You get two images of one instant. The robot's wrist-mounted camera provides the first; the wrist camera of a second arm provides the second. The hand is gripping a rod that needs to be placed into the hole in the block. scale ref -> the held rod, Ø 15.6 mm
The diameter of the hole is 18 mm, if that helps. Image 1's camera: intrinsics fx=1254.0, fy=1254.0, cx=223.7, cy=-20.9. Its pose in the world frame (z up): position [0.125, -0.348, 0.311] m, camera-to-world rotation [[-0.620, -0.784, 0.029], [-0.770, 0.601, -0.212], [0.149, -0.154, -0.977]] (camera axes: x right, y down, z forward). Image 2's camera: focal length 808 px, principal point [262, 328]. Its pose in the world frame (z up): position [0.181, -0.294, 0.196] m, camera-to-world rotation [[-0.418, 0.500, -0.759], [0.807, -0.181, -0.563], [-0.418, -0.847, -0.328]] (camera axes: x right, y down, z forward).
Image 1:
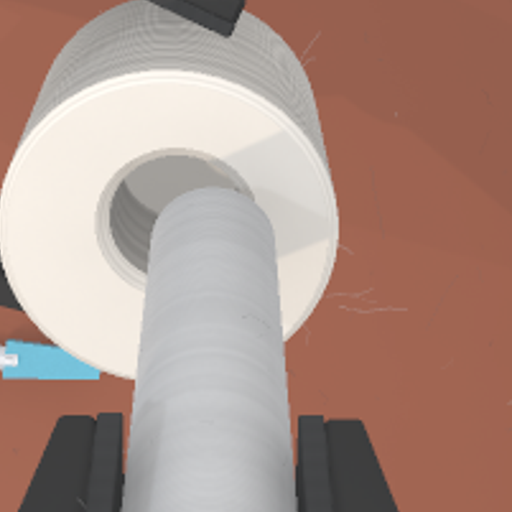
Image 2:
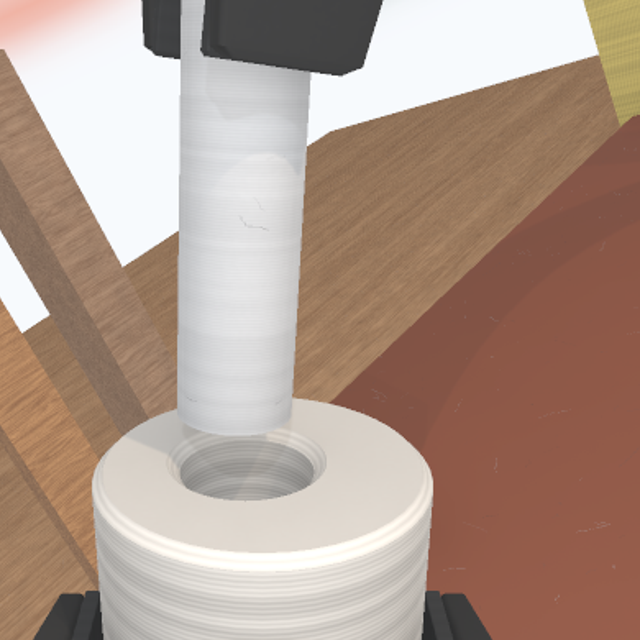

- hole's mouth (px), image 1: [177, 224]
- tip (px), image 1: [212, 243]
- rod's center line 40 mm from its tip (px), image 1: [210, 452]
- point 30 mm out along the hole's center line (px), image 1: [167, 348]
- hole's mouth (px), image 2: [246, 458]
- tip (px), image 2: [234, 411]
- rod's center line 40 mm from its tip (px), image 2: [244, 106]
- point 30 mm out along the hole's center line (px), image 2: [245, 237]
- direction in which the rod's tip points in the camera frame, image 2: [-0.04, 0.95, 0.31]
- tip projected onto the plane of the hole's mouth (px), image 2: [234, 443]
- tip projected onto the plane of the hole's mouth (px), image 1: [213, 226]
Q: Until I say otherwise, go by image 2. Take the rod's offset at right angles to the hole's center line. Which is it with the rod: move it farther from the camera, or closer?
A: Move it closer to the camera, 4.3 mm.
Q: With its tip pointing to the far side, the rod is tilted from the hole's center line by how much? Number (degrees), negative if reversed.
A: -1
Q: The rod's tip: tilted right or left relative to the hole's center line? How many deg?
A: left, 2°
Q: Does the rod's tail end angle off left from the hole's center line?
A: no
